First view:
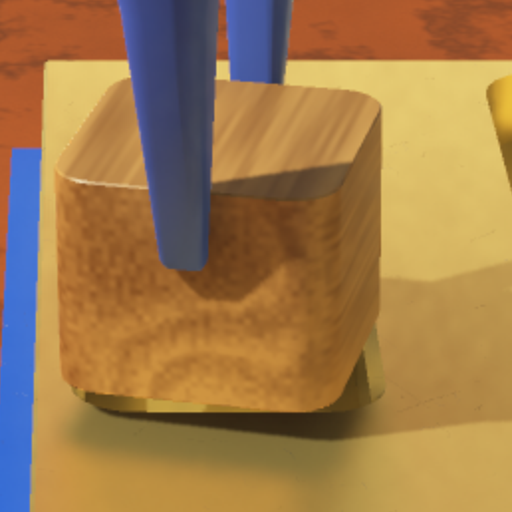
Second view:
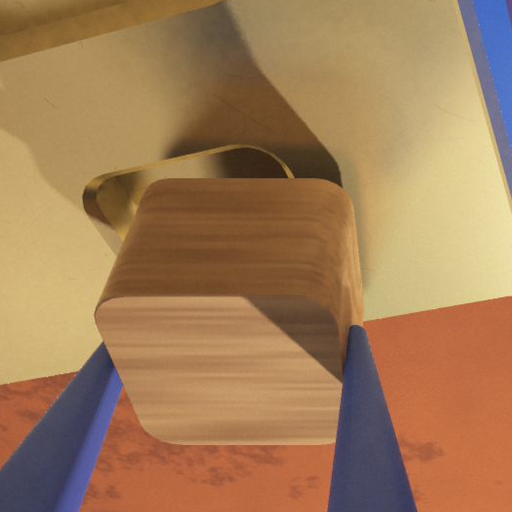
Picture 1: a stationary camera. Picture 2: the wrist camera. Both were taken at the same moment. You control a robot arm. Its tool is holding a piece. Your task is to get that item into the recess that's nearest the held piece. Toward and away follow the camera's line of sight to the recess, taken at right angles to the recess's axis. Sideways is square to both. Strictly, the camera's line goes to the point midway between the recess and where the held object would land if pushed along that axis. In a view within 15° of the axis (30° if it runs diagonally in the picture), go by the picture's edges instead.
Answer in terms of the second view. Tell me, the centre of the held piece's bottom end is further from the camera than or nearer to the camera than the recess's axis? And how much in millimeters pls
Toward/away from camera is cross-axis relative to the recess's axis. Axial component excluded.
Nearer, 5.7 mm
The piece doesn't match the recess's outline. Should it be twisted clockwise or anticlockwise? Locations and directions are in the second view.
anticlockwise
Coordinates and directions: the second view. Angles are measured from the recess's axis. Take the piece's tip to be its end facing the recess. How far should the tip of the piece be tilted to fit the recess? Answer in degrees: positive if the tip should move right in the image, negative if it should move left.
+2°
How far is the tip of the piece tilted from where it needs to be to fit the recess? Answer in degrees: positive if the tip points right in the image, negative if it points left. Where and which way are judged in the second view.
-2°
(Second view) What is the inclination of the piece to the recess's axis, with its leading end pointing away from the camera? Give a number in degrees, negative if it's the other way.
0
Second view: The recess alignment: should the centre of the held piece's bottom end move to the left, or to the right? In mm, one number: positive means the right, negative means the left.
-8.3
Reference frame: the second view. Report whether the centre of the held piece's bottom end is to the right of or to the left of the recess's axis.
Right
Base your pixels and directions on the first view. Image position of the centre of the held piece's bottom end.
(222, 341)
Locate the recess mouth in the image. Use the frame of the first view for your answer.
(225, 346)
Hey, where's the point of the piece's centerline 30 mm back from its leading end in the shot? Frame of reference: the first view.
(220, 142)
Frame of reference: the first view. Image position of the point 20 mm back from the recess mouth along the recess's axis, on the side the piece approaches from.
(227, 215)
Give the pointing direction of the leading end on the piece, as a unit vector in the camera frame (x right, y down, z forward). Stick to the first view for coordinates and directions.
[0.03, 0.90, 0.43]
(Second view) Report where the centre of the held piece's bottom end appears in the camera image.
(260, 259)
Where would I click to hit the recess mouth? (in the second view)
(219, 248)
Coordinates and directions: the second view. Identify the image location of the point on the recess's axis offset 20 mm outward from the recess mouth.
(194, 316)
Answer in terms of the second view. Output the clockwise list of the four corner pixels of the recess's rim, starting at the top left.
(78, 189), (268, 146), (345, 301), (179, 331)
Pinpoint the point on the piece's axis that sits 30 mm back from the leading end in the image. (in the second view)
(233, 373)
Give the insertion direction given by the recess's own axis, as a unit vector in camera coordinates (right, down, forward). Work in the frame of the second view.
[0.04, -0.72, 0.70]
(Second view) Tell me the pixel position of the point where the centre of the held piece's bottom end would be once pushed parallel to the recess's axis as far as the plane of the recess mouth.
(265, 242)
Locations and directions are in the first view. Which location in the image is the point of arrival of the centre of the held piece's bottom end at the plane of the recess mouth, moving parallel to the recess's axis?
(221, 375)
